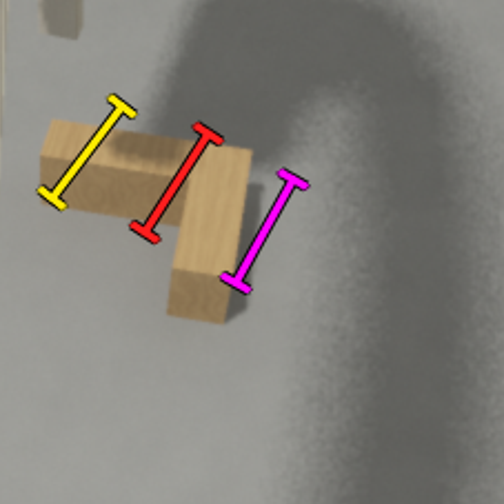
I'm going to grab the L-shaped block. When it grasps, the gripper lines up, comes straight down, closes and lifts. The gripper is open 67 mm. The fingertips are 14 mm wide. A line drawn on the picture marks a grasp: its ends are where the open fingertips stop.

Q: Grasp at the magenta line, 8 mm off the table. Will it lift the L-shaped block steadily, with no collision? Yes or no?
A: No
